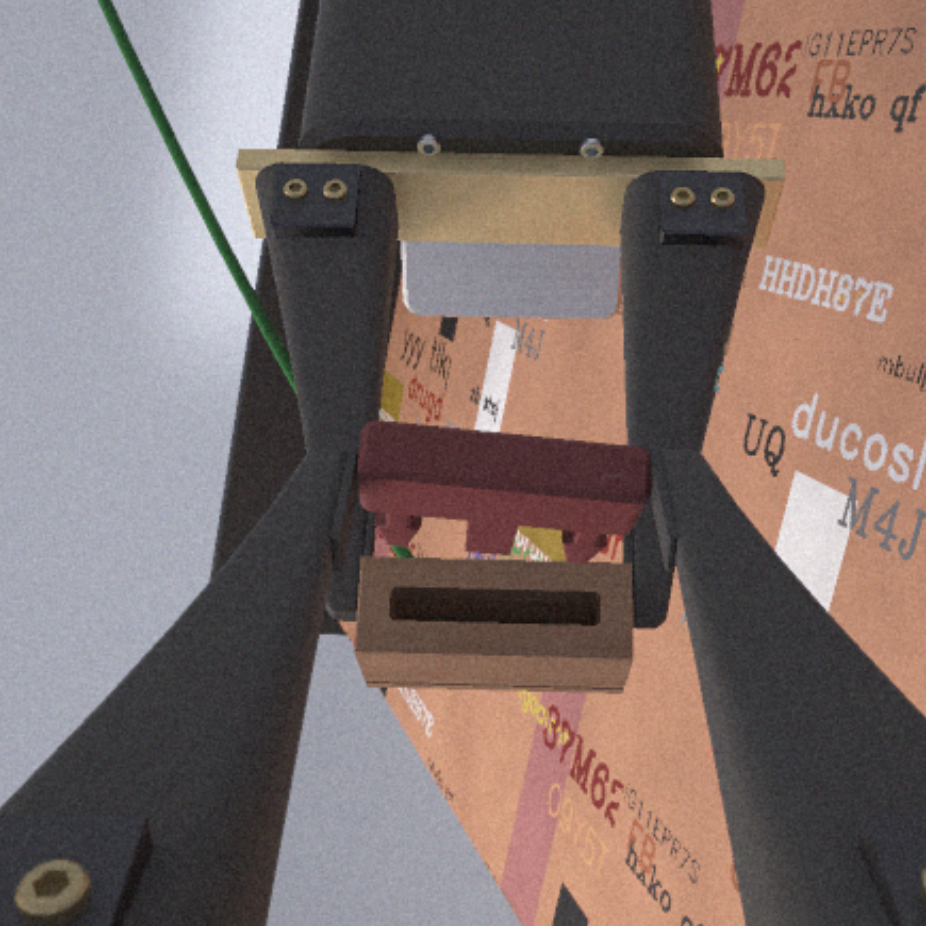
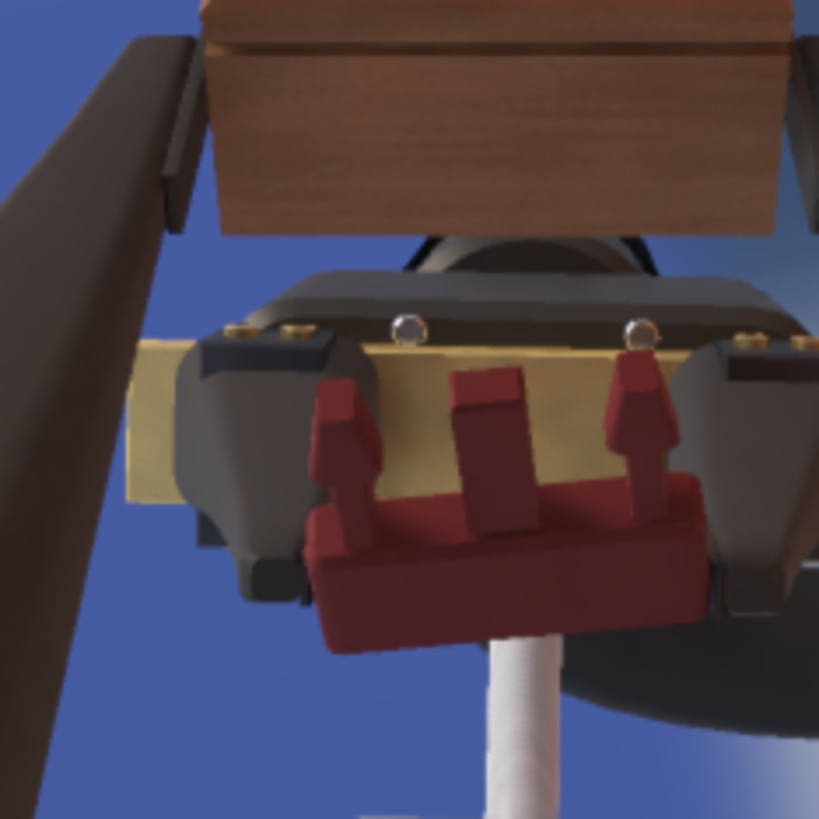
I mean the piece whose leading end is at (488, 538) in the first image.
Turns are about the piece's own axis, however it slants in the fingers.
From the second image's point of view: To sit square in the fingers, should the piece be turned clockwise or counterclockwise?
clockwise

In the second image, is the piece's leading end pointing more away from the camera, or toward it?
toward

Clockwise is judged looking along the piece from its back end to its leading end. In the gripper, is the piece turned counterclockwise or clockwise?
clockwise
